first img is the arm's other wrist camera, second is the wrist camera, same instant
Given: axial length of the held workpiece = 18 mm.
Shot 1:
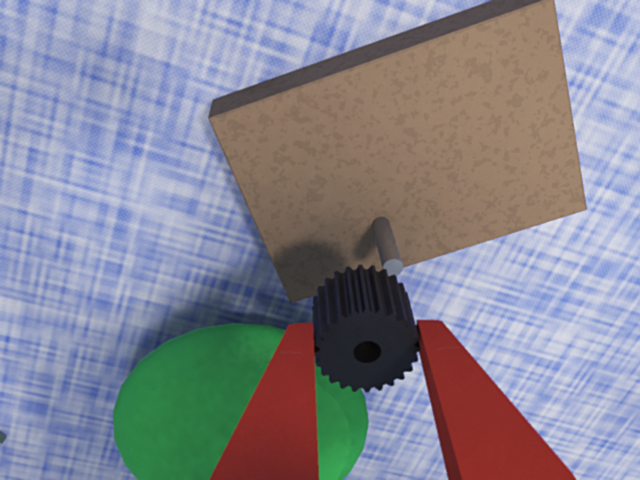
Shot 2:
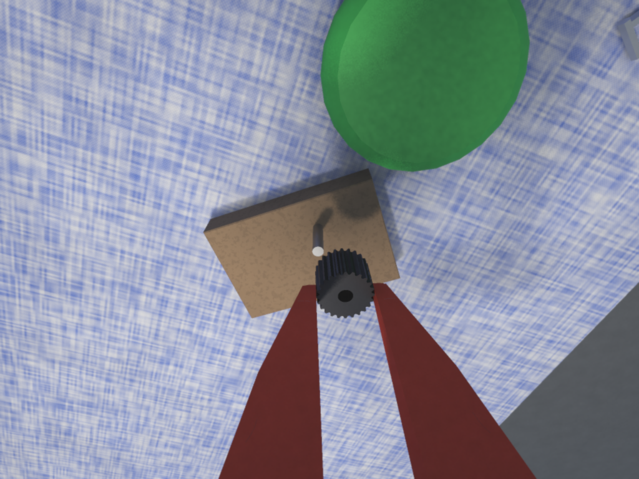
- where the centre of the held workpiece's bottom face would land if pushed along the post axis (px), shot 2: (339, 251)
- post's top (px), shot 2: (318, 251)
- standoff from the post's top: 16.9 mm
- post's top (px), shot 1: (393, 267)
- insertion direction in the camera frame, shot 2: [-0.01, -0.50, 0.87]
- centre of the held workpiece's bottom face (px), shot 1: (360, 305)
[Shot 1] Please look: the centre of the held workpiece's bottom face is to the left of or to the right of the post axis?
left
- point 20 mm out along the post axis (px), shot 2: (318, 275)
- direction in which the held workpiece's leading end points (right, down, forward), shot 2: [-0.03, -0.50, 0.87]
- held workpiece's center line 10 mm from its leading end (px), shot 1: (364, 330)
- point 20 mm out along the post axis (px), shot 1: (405, 311)
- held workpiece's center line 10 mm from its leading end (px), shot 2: (343, 284)
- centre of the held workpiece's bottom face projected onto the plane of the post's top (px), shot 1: (353, 269)
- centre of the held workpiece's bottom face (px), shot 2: (341, 270)
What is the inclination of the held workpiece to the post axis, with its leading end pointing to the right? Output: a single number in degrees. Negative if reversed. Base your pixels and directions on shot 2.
-2
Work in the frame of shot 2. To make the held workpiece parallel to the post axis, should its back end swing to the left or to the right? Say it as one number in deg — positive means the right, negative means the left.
-2
